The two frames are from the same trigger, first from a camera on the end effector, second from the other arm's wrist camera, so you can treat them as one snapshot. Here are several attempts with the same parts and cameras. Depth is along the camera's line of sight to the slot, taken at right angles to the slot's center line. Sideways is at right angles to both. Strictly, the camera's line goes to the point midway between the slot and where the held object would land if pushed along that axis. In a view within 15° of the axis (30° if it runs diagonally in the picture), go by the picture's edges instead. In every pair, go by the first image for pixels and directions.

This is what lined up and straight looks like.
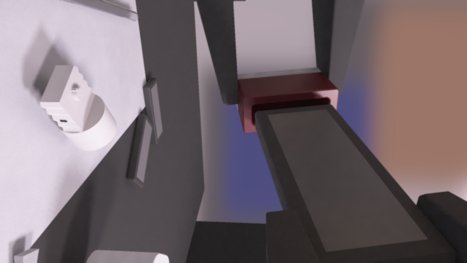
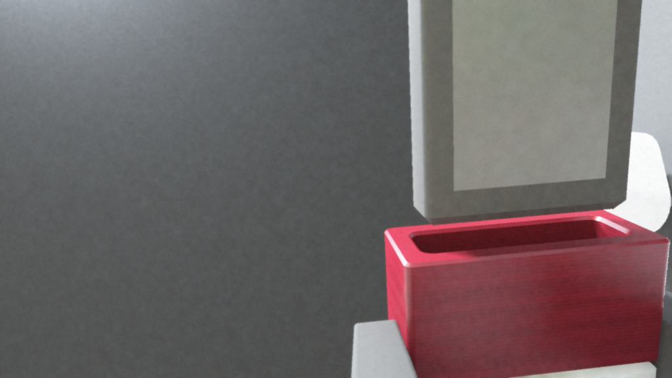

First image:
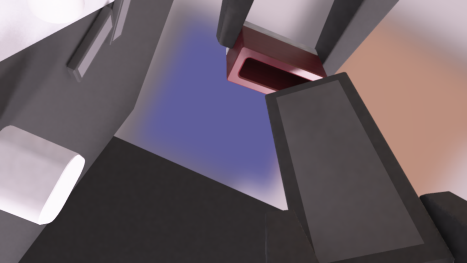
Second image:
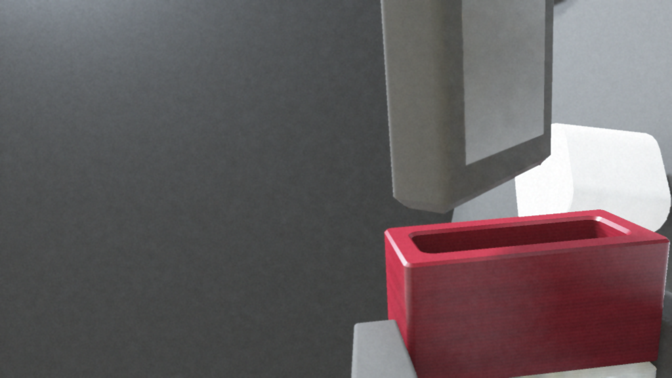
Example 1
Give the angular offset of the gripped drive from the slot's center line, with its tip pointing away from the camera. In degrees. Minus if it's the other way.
-1
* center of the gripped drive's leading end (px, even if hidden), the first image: (305, 89)
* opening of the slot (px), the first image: (278, 80)
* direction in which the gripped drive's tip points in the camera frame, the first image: [-0.05, -0.65, 0.76]

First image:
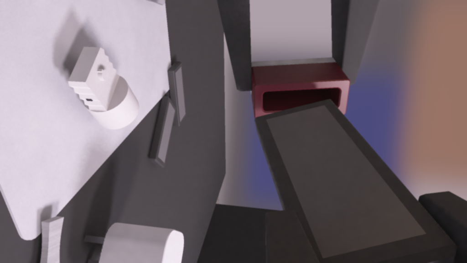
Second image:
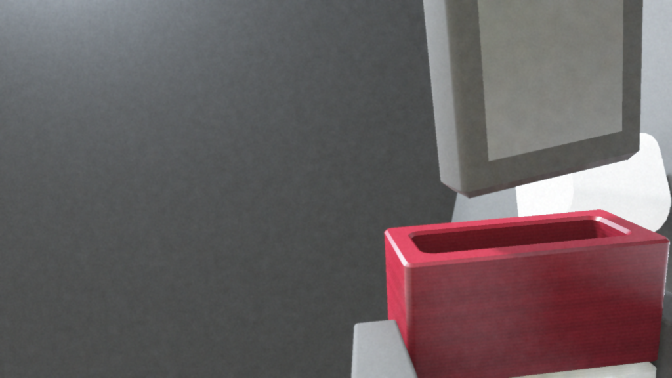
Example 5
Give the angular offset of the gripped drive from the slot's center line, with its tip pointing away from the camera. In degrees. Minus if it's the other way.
0
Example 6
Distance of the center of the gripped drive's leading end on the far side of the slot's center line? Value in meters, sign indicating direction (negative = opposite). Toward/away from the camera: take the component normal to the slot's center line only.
0.000
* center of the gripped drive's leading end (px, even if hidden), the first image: (292, 115)
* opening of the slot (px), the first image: (301, 100)
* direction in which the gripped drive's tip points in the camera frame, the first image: [-0.11, -0.49, 0.86]

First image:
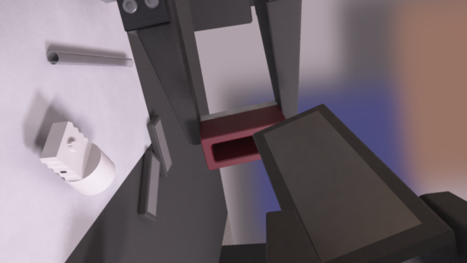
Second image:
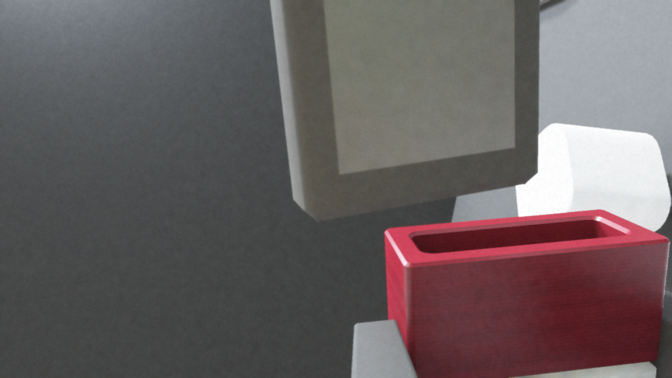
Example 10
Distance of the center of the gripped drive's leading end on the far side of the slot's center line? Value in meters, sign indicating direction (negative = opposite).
-0.007
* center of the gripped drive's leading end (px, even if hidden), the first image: (289, 125)
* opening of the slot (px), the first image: (247, 146)
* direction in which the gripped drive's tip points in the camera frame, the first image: [-0.12, -0.43, 0.90]

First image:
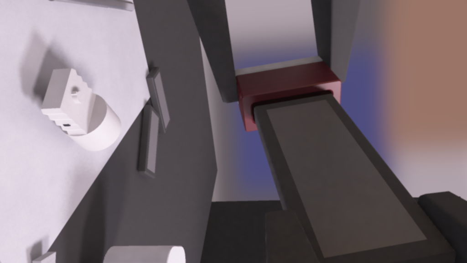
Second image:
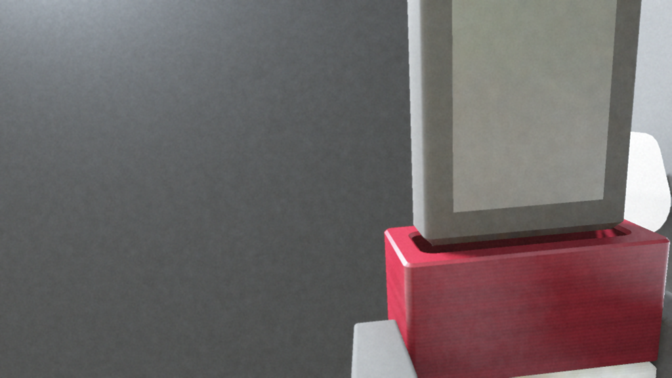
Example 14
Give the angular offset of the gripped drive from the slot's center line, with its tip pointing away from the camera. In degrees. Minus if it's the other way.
0
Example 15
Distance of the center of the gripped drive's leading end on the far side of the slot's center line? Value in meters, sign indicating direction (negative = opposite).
0.000
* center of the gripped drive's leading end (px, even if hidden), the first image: (292, 107)
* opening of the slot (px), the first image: (292, 107)
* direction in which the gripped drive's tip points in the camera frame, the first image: [-0.11, -0.54, 0.83]
